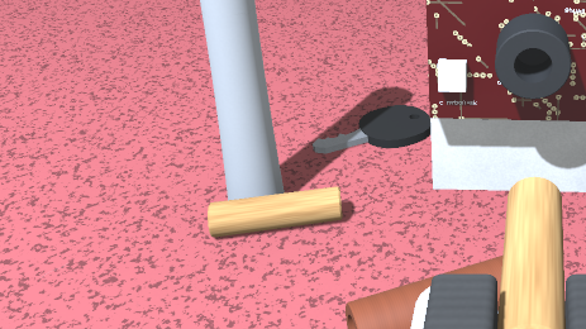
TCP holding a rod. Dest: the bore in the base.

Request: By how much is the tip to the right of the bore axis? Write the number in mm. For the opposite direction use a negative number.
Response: 0.2
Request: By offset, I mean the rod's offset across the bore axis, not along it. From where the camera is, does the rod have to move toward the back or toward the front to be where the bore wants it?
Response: back
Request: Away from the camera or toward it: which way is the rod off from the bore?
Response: toward
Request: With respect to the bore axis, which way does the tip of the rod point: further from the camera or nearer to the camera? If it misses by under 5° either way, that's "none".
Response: none
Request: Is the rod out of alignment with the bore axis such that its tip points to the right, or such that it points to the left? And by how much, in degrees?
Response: right, 1.1°
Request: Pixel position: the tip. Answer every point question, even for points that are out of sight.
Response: [534, 198]
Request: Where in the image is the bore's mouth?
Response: [533, 65]
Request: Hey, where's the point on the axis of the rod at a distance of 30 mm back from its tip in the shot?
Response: [531, 313]
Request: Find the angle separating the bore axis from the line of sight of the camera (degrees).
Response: 24.7°
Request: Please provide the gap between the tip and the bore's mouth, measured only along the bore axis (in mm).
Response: 69.4 mm
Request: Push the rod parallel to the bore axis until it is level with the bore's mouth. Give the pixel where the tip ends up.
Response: [533, 51]
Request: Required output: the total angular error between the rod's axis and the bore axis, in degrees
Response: 1.4°
